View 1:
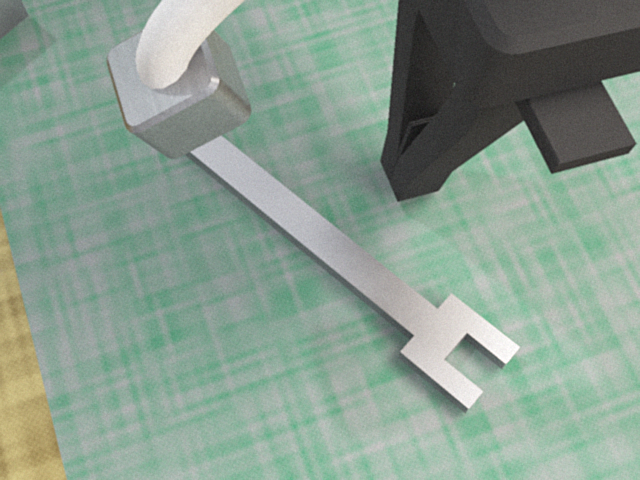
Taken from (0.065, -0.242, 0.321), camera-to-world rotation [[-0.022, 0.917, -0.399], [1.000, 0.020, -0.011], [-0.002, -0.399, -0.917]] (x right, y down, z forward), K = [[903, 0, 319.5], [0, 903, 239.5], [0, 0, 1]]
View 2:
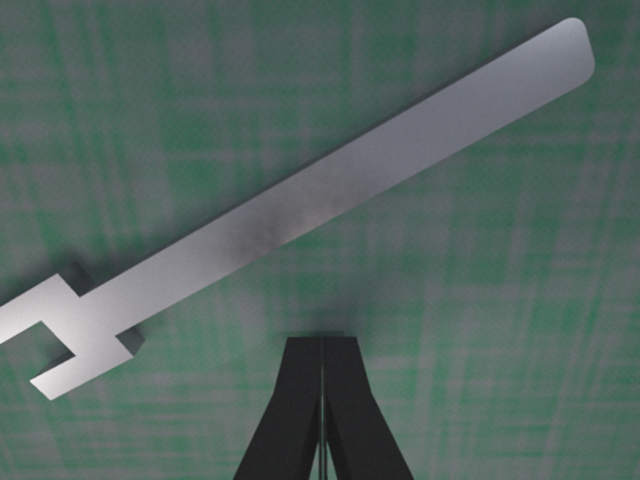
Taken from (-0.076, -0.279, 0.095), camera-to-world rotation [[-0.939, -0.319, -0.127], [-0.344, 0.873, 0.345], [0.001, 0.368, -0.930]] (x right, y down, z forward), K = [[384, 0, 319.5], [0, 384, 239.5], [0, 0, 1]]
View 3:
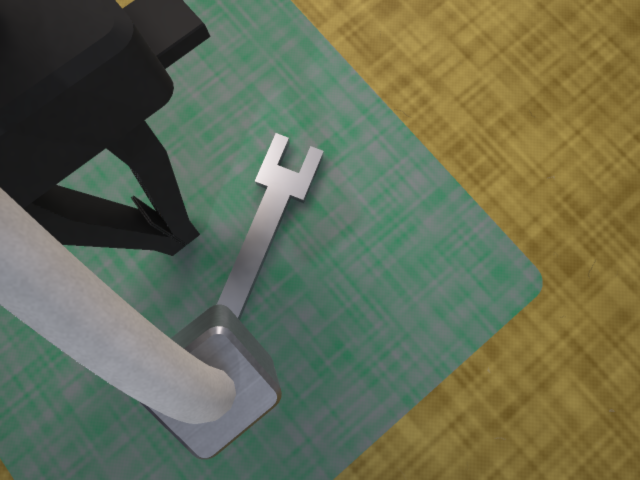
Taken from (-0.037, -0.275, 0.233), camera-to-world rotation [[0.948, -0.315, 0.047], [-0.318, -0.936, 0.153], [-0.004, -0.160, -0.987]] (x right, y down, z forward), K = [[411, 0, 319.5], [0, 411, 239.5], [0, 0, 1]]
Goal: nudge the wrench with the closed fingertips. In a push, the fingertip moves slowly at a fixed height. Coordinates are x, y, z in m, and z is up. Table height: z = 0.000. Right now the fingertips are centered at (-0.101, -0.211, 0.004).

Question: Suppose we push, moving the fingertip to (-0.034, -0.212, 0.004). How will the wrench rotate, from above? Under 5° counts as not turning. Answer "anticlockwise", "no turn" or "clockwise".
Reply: clockwise
